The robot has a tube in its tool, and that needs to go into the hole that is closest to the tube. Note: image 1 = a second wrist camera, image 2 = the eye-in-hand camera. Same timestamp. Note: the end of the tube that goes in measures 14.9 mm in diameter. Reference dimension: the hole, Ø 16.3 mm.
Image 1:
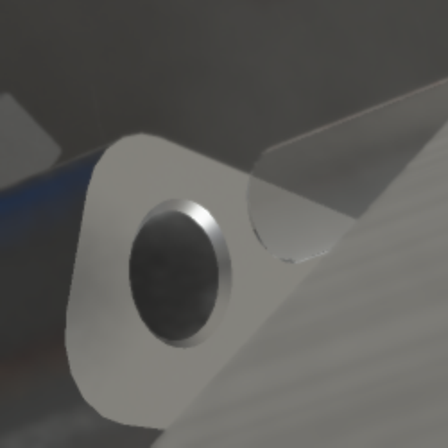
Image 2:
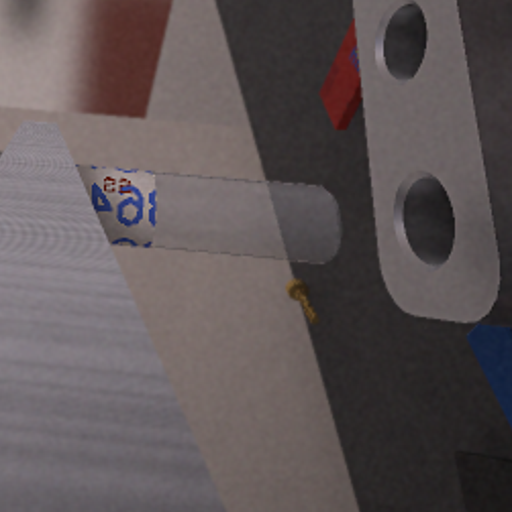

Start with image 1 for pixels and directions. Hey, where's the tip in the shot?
(281,205)
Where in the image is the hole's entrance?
(183,270)
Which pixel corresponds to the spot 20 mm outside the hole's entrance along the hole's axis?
(310,222)
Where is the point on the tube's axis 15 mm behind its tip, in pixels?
(380,168)
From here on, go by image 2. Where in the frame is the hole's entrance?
(421,220)
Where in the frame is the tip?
(324,224)
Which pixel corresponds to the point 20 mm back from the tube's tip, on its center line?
(221,215)
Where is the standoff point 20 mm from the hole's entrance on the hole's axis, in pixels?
(314,210)
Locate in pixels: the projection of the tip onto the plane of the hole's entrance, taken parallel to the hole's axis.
(415,233)
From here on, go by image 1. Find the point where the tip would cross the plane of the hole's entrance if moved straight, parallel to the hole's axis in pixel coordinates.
(173,247)
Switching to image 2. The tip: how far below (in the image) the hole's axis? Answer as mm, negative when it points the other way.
+2.5
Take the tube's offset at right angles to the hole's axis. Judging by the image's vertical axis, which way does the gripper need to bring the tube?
Up
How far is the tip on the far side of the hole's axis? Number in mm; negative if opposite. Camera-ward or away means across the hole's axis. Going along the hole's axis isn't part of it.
+2.3
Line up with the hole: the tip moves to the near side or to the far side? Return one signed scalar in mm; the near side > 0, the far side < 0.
+2.3
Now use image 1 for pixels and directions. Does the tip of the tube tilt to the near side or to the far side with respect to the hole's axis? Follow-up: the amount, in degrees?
0.5° to the far side
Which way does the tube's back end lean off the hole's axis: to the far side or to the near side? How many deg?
0.5° to the near side
